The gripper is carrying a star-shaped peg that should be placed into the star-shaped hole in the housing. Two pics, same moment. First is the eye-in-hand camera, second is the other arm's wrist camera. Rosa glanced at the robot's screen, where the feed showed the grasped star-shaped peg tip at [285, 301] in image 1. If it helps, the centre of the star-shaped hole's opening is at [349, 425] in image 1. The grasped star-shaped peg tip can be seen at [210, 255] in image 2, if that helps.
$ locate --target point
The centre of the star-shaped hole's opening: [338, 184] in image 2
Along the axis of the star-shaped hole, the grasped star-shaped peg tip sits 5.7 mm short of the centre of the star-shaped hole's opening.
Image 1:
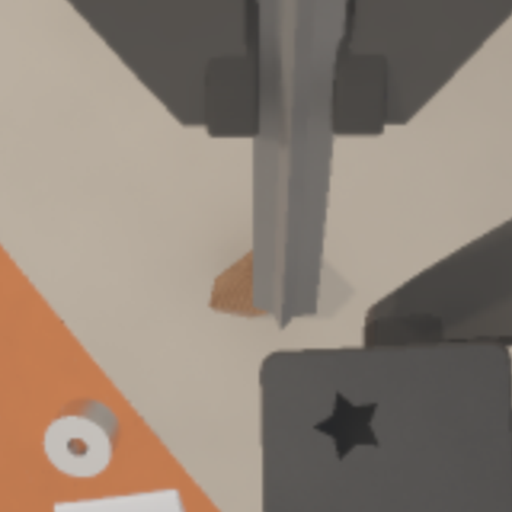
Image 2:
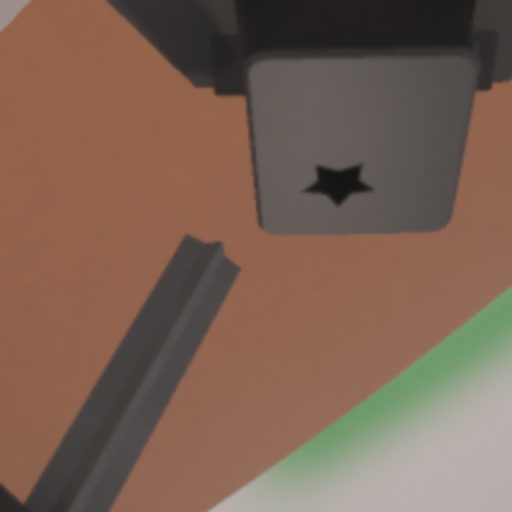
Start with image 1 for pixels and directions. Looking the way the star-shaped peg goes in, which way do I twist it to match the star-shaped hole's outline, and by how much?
Clockwise, 8°

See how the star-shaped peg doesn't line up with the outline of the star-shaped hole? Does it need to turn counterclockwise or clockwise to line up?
clockwise

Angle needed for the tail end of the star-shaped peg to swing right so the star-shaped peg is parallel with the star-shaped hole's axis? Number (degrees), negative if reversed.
-5

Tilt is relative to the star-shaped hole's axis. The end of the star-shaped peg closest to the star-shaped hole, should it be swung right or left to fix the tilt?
It should be swung right.

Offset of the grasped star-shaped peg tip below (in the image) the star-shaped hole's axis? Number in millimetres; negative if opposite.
-18

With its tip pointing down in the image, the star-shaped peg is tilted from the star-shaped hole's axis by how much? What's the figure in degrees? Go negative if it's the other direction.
21

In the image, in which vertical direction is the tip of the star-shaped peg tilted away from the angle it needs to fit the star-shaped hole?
Down

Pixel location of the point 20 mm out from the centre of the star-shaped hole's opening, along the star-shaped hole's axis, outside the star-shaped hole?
[349, 423]

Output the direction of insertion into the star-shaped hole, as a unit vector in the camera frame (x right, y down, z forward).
[0.14, 0.23, 0.96]

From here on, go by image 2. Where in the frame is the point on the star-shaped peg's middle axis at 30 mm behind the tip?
[108, 433]

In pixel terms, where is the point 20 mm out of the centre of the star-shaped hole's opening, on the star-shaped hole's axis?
[343, 314]

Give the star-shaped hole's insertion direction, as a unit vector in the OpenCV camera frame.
[0.02, -0.76, 0.65]

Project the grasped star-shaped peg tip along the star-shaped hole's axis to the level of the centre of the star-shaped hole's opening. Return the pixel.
[212, 222]

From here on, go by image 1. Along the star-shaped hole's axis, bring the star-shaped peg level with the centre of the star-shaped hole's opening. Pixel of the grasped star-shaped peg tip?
[287, 306]

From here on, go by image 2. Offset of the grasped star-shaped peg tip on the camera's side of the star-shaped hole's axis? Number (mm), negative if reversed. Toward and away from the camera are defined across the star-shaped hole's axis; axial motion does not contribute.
-9
